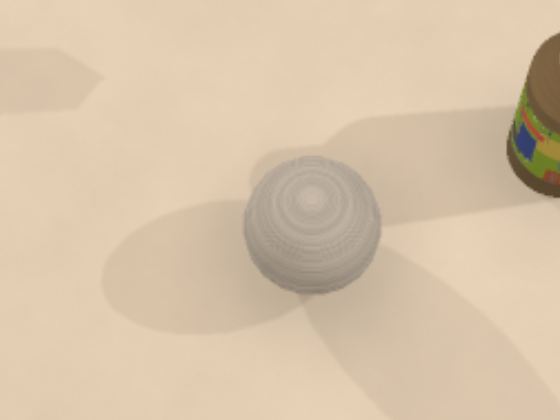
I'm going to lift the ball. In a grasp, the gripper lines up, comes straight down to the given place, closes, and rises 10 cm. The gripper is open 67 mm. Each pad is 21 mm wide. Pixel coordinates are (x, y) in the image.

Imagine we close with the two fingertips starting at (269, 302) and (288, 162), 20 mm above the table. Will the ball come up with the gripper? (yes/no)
yes
